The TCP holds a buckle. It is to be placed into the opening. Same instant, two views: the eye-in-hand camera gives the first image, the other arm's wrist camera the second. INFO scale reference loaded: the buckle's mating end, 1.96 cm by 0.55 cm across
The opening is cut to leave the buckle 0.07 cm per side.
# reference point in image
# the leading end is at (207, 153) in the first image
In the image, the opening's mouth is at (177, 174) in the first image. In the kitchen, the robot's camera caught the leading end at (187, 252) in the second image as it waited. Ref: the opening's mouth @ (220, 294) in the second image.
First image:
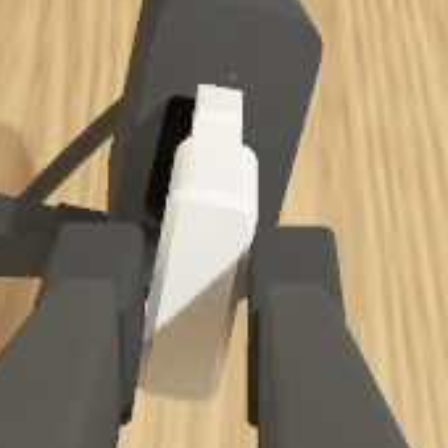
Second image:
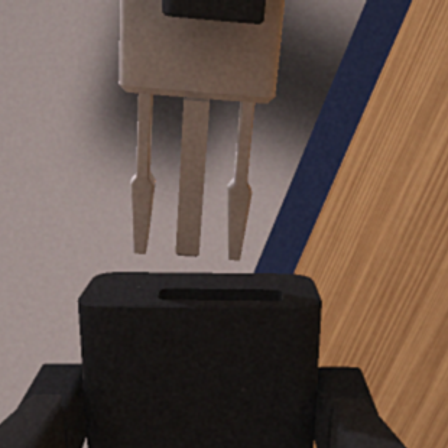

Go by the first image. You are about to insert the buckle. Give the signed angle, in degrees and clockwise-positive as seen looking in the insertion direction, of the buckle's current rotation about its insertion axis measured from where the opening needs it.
-3°
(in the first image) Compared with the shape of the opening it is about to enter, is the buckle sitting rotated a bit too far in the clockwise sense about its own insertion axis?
No
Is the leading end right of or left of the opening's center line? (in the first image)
right
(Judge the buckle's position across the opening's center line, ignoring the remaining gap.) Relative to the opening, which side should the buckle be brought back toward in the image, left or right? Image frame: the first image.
Left
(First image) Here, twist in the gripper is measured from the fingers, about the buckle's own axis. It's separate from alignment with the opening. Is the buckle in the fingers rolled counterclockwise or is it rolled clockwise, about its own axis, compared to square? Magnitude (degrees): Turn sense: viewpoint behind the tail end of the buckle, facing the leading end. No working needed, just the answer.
10° clockwise
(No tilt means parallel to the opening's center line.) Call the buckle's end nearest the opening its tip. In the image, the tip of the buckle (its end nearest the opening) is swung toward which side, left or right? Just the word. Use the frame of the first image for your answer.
right
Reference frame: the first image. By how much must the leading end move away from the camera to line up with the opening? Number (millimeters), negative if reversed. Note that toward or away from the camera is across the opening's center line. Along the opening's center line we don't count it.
4
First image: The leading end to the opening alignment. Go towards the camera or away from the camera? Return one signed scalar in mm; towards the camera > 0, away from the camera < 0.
-4
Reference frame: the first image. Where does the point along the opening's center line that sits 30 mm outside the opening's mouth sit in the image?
(188, 264)
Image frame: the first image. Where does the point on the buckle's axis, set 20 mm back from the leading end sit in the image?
(201, 218)
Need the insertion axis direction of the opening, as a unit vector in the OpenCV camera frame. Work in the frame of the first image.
[-0.07, -0.36, 0.93]
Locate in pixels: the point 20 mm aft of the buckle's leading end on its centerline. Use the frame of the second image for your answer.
(194, 129)
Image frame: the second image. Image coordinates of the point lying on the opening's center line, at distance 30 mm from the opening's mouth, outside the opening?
(222, 107)
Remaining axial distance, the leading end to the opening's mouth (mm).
7 mm
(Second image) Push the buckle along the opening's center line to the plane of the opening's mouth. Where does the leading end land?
(187, 290)
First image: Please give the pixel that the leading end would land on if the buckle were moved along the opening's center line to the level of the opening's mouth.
(204, 137)
